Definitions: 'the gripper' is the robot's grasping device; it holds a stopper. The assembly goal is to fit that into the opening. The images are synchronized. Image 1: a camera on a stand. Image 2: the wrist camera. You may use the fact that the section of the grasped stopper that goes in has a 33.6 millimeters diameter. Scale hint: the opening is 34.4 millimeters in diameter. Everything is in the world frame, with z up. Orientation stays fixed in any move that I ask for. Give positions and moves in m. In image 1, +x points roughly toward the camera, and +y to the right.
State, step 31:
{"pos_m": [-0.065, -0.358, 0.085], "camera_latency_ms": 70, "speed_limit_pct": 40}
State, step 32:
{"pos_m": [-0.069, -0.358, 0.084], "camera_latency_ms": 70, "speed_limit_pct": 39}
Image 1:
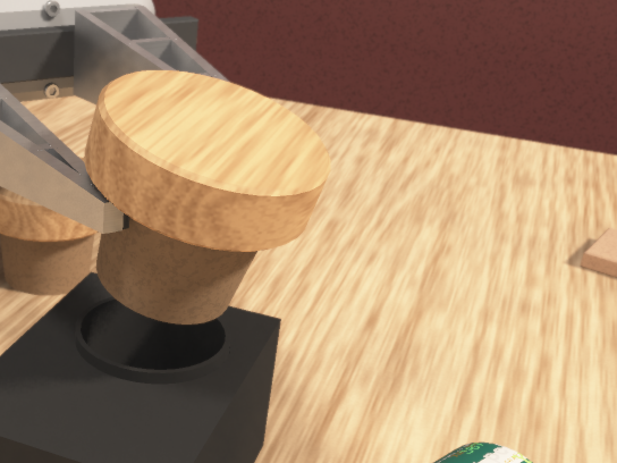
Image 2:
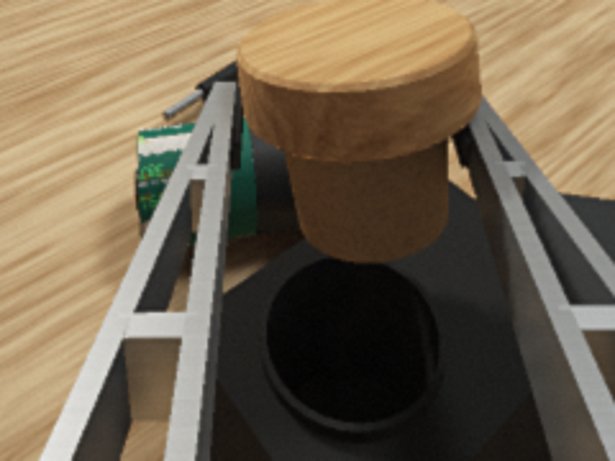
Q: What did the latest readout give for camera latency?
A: 70 ms

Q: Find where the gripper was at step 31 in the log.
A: [-0.065, -0.358, 0.085]
